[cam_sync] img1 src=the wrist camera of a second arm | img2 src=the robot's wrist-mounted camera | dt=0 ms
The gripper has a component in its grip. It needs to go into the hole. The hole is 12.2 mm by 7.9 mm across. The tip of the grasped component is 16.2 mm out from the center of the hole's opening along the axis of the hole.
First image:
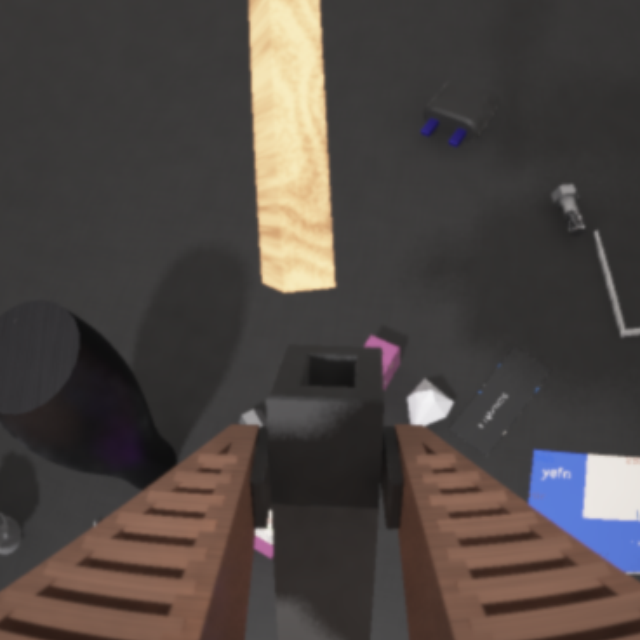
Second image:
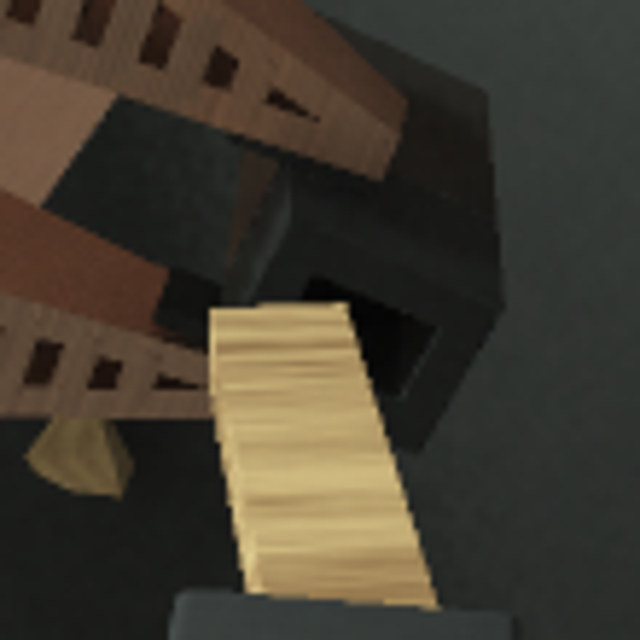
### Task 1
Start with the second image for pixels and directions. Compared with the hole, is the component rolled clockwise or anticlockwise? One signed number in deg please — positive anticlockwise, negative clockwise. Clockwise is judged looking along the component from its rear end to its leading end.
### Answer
24

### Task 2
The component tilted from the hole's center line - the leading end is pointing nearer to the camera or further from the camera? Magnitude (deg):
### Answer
1 degree further

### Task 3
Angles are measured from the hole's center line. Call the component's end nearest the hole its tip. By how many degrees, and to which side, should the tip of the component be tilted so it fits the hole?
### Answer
9° to the right

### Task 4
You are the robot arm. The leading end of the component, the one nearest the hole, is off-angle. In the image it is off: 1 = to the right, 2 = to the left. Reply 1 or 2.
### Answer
2

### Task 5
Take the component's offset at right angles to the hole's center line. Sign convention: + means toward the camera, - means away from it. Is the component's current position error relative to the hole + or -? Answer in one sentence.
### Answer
The error is +.

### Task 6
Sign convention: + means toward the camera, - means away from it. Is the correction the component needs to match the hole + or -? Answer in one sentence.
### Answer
The correction is -.
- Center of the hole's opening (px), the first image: [330, 369]
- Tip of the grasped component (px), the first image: [296, 284]
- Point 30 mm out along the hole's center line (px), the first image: [331, 176]
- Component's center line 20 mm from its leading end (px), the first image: [288, 135]
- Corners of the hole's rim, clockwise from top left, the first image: [308, 353], [356, 355], [354, 386], [300, 384]
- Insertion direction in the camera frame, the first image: [-0.01, 0.99, 0.16]
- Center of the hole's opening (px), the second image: [356, 339]
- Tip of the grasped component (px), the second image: [276, 344]
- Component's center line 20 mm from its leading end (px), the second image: [305, 462]
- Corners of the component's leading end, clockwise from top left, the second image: [208, 308], [344, 303], [342, 379], [208, 384]
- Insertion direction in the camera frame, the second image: [0.08, -0.58, 0.81]
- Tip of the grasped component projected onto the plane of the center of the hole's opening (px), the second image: [284, 260]
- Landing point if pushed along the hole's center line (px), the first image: [297, 393]

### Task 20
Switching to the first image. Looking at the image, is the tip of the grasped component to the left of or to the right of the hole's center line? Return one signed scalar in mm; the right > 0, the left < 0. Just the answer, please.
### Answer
-4.8

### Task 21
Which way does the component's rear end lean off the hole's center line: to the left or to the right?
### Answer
Left
